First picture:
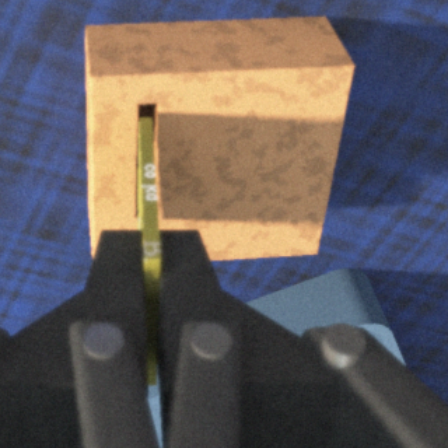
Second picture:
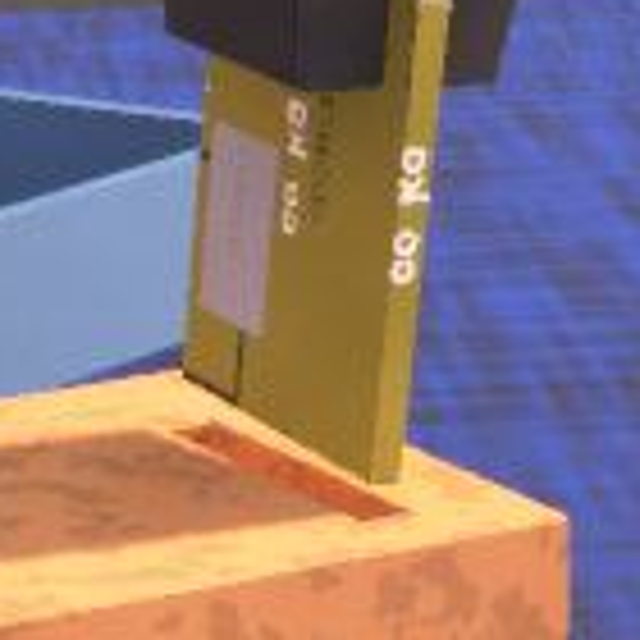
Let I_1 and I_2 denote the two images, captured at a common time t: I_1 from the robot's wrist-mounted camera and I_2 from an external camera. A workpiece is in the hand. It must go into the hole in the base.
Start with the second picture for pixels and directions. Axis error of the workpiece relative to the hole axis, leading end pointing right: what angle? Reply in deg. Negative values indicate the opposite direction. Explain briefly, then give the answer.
Leading end at (286, 430)
20 mm back along its center line: (316, 110)
If it were straight, that would be at (282, 109)
The difference has a component of 33.8 px right
At about 16.46 px/mm, that's 33.8 / 16.46 = 2.1 mm
Its back end leans asin(2.1 / 20) = 6° that way, so its leading end points left
Answer: -6
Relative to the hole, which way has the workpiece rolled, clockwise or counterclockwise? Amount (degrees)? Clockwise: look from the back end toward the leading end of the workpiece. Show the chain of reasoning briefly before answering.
Across its leading end, its midline runs from (272, 431) to (301, 429)
Matched to the hole, that would run from (272, 431) to (301, 429)
So it's rolled about 0°
Answer: 0 deg
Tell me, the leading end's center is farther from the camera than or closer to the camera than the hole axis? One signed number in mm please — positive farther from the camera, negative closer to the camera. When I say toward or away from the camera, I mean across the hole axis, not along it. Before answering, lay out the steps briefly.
The second picture: leading end at (286, 430), hole at (283, 468)
The first picture: leading end at (144, 175), hole at (146, 163)
Let g be the gap along the axis, d the offset away from the second picture's camera, and s the offset to the right in the second picture
s ≈ 0.3 mm
In the second picture it looks 2.4 mm out along the axis: 0.96 g + 0.27 d = 2.4
In the first picture it looks -0.8 mm across the axis (right is positive): -0.62 d - 0.79 s = -0.8
Solving: g = 2.2 mm, d = 0.9 mm
Answer: +0.9
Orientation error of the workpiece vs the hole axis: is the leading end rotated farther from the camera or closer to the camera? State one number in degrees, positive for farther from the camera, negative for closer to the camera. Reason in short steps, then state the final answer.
If it were straight, the workpiece would be seen about 75° from end-on
It's seen about 74° from end-on
Its back end leans 75 - 74 = 1° closer to the camera, so its leading end points farther from the camera
Answer: +1
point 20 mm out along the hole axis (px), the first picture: (162, 252)
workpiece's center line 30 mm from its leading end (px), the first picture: (150, 315)
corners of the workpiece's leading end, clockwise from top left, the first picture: (138, 116), (151, 116), (149, 229), (137, 229)
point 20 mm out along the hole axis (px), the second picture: (278, 148)
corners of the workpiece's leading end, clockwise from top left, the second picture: (181, 379), (209, 377), (399, 484), (369, 487)
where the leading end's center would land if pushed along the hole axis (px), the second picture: (287, 464)
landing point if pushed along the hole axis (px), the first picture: (142, 166)
